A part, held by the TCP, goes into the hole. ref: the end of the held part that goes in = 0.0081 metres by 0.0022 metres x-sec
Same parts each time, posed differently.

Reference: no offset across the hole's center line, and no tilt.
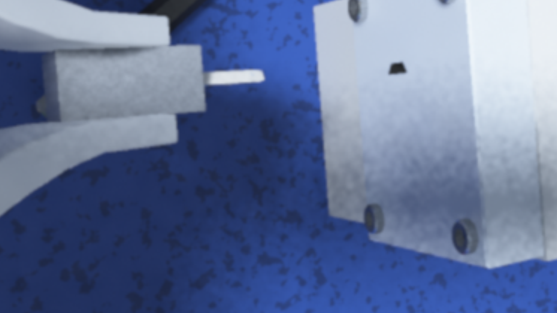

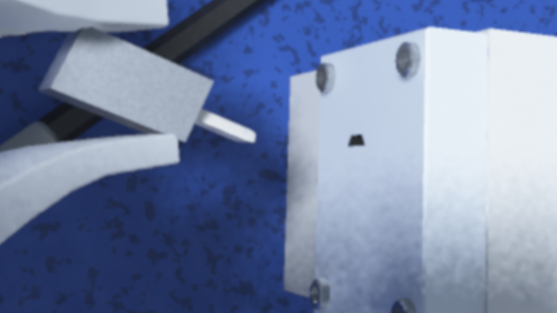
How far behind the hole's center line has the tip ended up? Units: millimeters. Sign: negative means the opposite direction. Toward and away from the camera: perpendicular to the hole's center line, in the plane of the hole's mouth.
-4.4
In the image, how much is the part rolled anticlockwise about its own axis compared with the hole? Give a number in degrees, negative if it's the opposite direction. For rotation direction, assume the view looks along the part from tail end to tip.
-3
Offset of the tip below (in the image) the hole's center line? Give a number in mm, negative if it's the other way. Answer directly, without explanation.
0.0

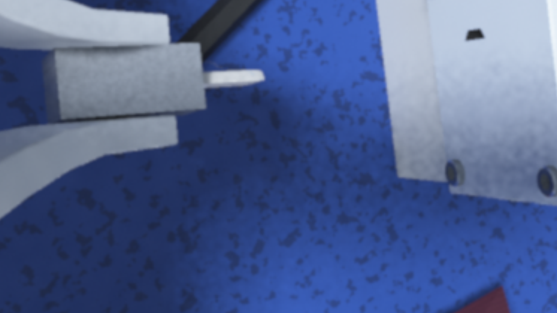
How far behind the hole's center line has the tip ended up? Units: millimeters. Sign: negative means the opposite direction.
-5.3
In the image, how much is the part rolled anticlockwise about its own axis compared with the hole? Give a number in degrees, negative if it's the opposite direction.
4
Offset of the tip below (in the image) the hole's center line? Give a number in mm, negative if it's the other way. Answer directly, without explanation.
4.2

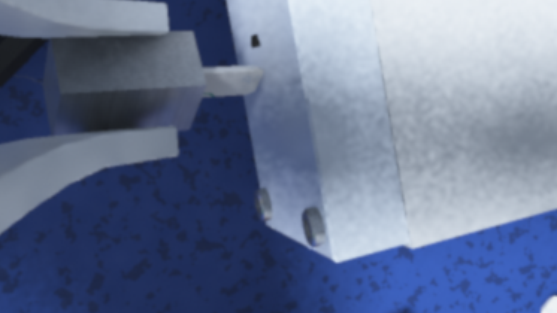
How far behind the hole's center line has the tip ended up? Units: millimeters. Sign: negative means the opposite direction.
-0.3
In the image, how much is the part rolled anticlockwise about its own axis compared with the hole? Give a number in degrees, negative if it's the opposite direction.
31
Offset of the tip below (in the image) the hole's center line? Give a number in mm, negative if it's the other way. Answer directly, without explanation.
6.8

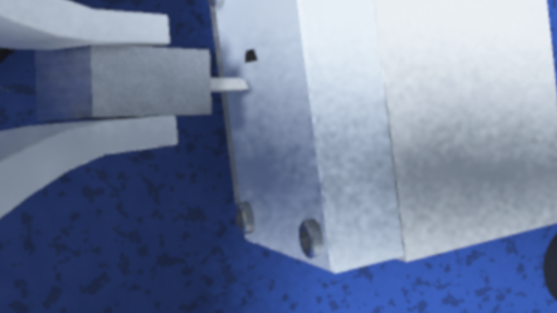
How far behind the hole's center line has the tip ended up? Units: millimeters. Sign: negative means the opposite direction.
3.5
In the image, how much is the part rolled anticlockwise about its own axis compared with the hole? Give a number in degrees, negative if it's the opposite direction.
0
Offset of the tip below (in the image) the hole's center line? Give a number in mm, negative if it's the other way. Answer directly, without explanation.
5.3

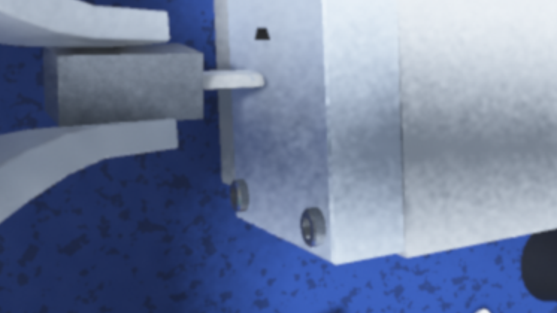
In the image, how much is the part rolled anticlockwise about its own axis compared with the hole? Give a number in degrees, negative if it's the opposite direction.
-6
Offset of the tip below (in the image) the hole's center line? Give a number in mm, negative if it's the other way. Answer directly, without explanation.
8.1

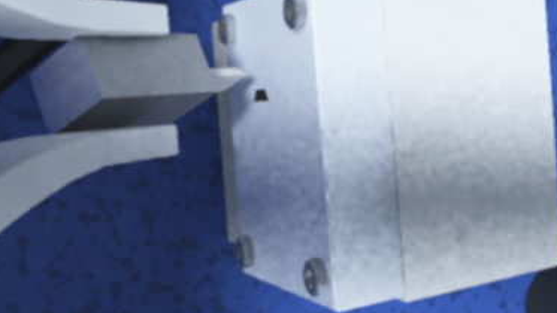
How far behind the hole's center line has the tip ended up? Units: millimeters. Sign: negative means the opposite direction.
-0.1
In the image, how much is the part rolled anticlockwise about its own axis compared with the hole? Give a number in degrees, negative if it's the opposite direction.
22
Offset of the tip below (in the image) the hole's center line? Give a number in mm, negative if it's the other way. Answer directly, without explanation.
-3.6

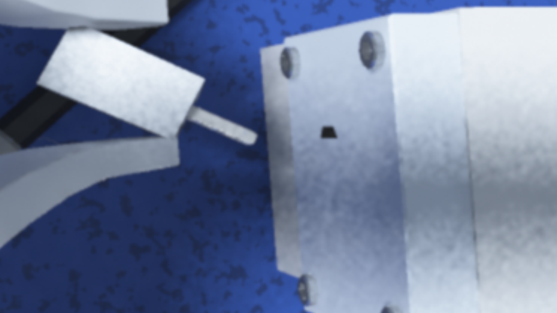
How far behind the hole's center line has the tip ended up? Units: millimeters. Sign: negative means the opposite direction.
-1.3
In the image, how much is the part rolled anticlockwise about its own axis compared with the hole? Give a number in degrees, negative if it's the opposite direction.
0
